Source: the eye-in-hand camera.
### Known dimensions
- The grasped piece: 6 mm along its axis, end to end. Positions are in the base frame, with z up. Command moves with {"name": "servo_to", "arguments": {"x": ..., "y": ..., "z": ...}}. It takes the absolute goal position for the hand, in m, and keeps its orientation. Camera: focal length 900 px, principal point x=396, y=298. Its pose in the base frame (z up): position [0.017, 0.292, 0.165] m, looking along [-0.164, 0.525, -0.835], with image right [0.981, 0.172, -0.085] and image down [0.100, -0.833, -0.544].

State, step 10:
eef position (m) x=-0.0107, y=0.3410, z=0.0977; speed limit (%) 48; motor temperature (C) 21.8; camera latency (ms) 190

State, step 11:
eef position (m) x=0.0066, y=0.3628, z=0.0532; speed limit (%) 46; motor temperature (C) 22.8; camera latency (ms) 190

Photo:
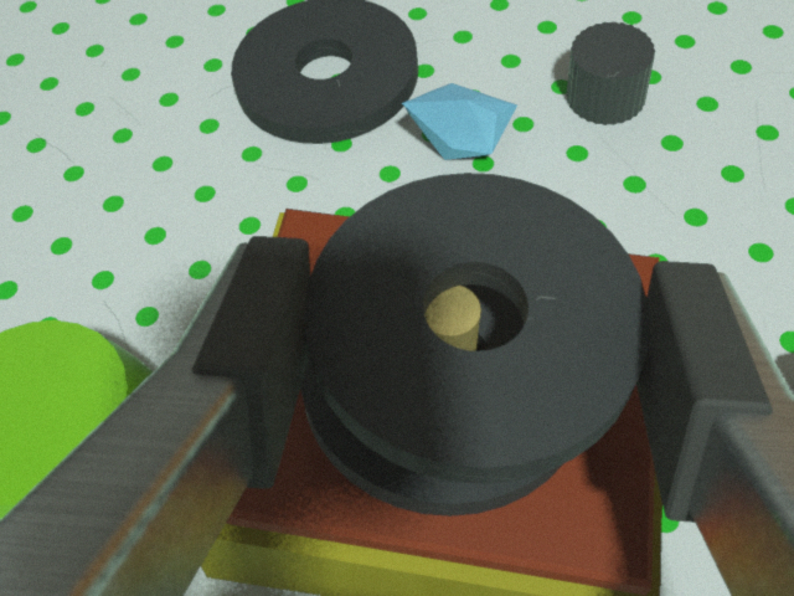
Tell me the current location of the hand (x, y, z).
x=0.0066, y=0.3628, z=0.0532

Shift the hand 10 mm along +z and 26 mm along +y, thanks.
{"name": "servo_to", "arguments": {"x": 0.0066, "y": 0.3888, "z": 0.0632}}

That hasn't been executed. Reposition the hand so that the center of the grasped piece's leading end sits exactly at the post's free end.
{"name": "servo_to", "arguments": {"x": 0.0028, "y": 0.3653, "z": 0.0533}}

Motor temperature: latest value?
22.8 C
